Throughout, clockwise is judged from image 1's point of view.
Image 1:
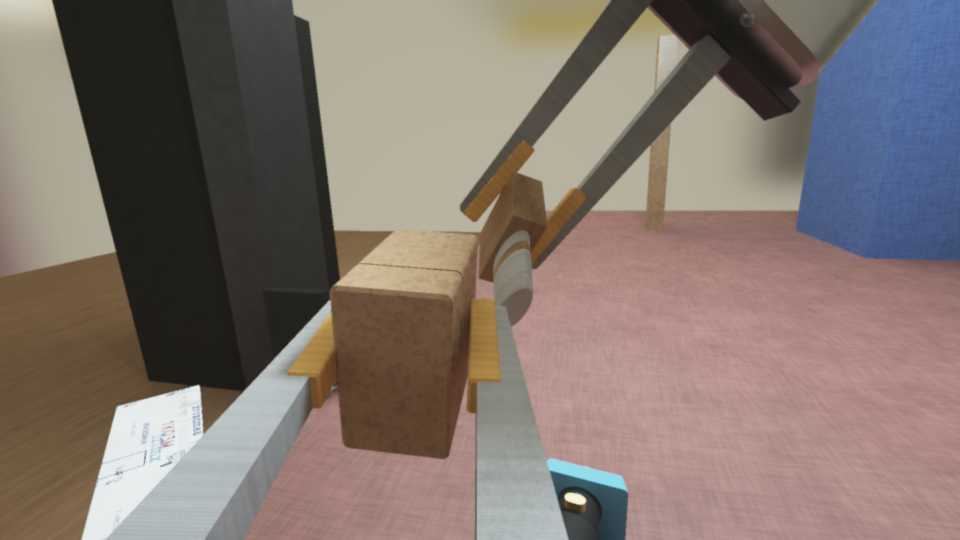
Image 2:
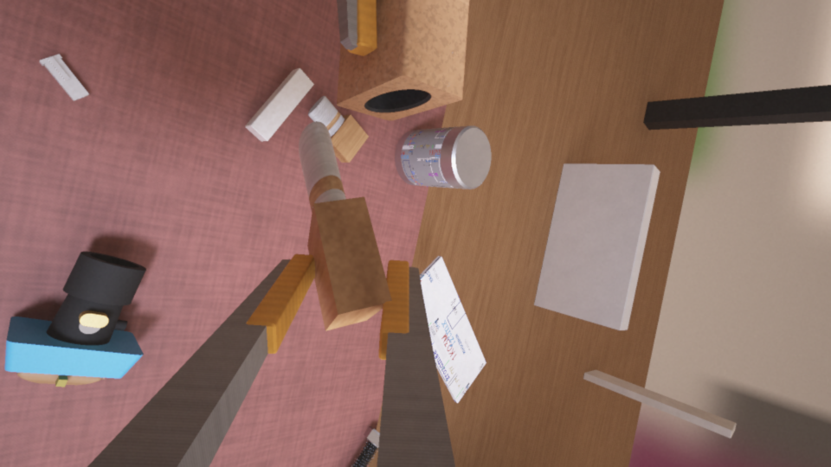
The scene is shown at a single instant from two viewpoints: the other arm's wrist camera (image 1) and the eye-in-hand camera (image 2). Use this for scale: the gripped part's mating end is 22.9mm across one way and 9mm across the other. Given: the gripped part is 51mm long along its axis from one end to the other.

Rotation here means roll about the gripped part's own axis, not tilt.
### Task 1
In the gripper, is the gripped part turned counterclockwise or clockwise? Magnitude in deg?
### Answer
counterclockwise, 14°
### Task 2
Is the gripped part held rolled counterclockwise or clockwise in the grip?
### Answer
counterclockwise
